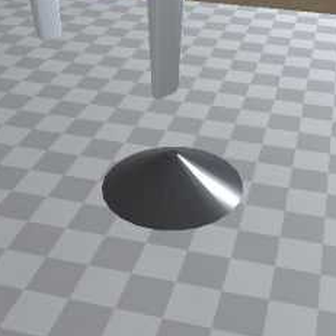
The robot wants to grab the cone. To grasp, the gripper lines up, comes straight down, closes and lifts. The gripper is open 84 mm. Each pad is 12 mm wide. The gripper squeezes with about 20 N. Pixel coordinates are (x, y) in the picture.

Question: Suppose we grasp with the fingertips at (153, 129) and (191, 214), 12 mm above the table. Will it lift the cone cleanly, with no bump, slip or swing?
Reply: No.
